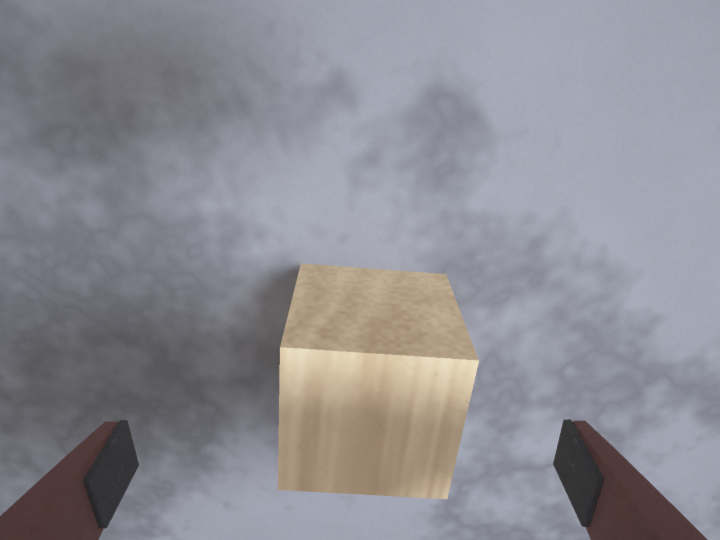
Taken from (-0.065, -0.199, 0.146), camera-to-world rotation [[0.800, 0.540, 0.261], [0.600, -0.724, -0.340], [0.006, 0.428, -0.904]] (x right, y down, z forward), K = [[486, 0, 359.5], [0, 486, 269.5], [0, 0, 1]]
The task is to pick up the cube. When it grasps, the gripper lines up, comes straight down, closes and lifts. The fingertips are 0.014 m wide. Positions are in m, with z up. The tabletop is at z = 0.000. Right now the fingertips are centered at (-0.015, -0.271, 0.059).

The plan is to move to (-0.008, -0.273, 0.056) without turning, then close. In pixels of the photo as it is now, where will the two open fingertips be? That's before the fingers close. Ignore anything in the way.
(164, 450) and (567, 449)

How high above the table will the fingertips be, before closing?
0.056 m

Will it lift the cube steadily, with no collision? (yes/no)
no
